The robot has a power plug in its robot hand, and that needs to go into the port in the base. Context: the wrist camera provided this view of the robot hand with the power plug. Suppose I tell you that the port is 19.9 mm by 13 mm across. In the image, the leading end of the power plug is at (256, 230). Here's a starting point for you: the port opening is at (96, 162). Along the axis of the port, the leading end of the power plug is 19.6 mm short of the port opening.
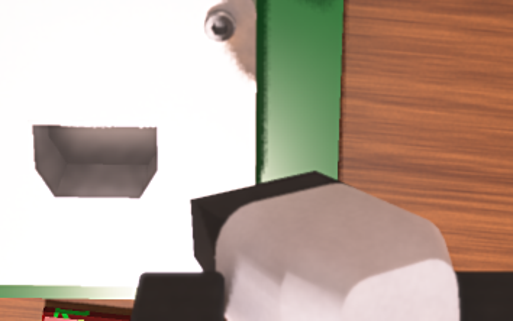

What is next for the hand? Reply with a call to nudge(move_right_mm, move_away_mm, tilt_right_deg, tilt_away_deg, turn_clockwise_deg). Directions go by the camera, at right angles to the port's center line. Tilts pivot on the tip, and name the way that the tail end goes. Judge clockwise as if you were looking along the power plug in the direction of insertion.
nudge(-25.0, 5.7, -25, 22, 0)
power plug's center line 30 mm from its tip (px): (386, 309)
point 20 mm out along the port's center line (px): (70, 238)
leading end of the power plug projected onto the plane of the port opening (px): (257, 155)
